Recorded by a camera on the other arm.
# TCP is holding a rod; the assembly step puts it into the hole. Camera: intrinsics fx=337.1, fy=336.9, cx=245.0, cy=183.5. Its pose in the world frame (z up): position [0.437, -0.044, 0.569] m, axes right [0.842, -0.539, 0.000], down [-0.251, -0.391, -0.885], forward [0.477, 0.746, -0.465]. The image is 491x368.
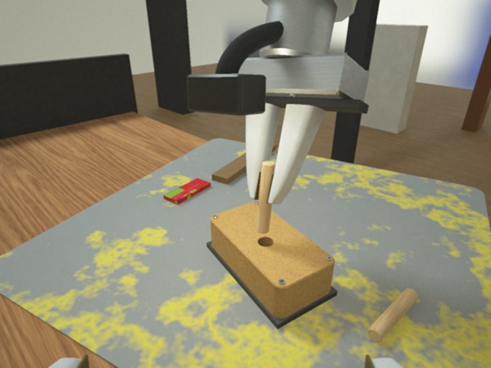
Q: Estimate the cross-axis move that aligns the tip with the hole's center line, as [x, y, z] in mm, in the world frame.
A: [2.4, -1.9, 0.0]
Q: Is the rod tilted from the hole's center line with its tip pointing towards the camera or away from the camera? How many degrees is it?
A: Towards, 10°
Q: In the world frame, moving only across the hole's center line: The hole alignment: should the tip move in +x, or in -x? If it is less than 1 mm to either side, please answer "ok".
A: +x
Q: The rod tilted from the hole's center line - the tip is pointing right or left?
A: Left
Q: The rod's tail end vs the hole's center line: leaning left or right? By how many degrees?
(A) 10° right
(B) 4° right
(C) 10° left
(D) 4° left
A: B
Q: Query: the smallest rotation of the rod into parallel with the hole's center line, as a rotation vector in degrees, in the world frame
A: [6, -9, 0]
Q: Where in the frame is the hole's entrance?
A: (265, 241)
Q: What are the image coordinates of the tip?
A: (262, 231)
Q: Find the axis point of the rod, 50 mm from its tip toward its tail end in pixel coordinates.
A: (268, 172)
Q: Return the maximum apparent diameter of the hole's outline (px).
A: 16 px
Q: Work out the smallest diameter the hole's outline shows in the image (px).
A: 10 px
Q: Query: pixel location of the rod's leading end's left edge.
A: (256, 230)
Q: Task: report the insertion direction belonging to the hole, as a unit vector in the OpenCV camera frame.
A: [0.00, 0.89, 0.46]
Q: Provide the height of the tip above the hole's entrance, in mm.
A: 10 mm
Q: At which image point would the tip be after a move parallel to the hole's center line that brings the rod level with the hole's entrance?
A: (262, 241)
